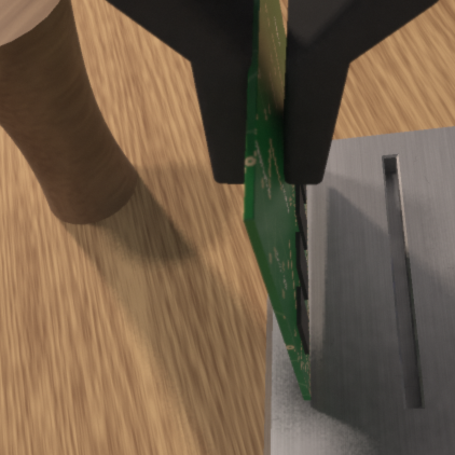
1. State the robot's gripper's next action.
Tilt the held module's tail end 2° farther from the camera, pivoting on its lower end. Shift the held module 23.9 mm right and 0.8 mm closer to the camera. Then slide it straight in.

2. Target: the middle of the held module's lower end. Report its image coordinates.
[305, 264]

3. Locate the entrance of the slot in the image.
[400, 267]

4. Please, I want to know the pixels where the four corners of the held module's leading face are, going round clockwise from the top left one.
[300, 157], [306, 156], [310, 394], [304, 394]

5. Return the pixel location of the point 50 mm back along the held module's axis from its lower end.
[271, 113]

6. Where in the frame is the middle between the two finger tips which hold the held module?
[268, 144]

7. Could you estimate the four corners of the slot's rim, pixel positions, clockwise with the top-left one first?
[383, 156], [396, 155], [422, 406], [406, 406]

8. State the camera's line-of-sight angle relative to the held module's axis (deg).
35°

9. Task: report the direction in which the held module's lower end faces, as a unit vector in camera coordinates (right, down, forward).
[0.20, 0.43, 0.88]

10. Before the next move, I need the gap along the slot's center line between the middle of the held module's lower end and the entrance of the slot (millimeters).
3.9 mm

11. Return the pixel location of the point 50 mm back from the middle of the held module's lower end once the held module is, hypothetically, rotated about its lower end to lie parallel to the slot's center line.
[277, 105]

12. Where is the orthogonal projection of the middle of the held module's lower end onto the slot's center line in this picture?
[401, 258]

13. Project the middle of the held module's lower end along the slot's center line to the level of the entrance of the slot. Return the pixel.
[306, 273]

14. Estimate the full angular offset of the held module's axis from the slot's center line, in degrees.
3°
